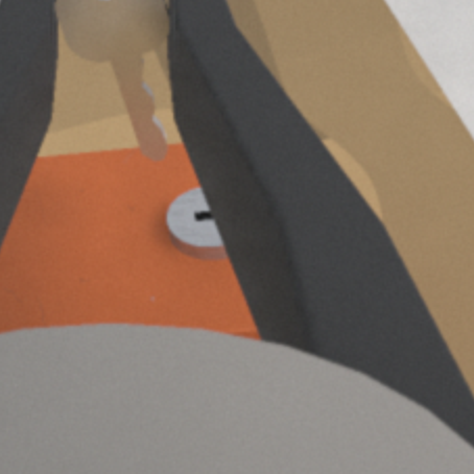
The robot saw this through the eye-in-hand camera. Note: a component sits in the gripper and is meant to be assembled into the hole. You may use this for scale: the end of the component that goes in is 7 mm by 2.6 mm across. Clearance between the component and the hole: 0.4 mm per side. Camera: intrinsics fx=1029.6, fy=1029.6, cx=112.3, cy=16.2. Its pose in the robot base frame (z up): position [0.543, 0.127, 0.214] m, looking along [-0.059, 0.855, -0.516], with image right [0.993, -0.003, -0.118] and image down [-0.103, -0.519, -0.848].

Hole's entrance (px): x=210, y=215
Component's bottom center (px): x=159, y=156
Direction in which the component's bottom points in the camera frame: [0.25, 0.78, 0.58]
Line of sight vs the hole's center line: 47.5°
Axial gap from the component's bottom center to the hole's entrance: 19.3 mm
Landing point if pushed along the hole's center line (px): x=166, y=219
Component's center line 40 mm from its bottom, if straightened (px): x=141, y=8
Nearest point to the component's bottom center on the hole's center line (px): x=204, y=152

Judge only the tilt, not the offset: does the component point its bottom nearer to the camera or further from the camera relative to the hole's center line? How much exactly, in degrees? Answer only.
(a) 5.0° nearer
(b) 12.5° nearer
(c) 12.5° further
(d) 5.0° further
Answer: d

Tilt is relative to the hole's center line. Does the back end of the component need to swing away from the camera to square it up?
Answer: Yes

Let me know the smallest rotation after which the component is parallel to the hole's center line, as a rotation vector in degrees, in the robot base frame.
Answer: [-5, 8, 0]

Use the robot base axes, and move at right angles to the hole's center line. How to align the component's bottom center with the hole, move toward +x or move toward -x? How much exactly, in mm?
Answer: +x, 10.5 mm

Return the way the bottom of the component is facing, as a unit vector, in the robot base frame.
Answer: [0.14, 0.09, -0.99]

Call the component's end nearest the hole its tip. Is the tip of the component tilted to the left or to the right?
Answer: The tip is tilted to the right.

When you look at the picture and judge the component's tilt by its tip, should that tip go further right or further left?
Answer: The tip should go further left.
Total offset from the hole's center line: 10.5 mm
